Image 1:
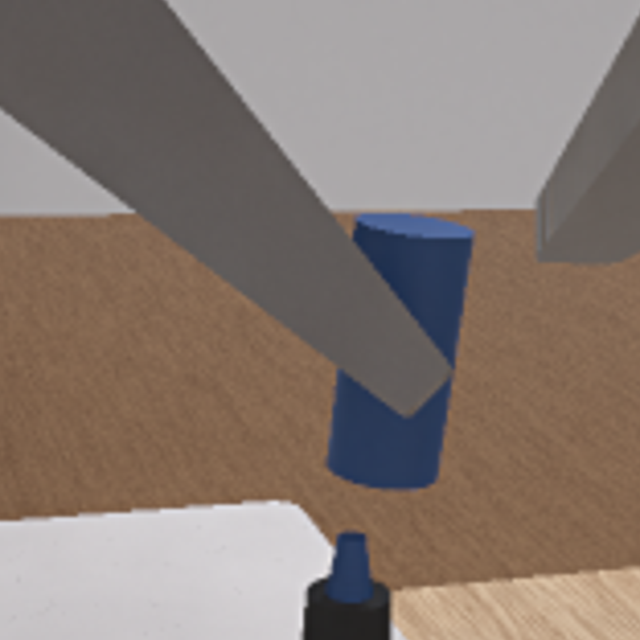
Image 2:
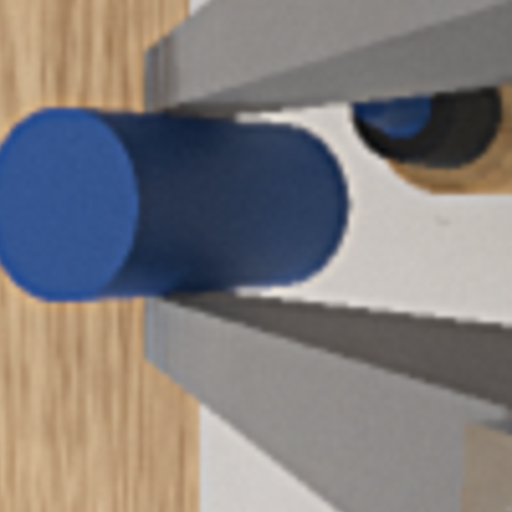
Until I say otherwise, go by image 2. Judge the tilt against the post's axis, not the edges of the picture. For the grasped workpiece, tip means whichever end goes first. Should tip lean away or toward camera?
away
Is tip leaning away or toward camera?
toward
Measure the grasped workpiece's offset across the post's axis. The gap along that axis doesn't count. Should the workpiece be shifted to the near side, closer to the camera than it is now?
Yes
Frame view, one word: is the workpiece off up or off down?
down
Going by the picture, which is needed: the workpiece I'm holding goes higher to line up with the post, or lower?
higher
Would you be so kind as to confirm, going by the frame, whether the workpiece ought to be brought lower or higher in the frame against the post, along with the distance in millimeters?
Higher, 12 mm
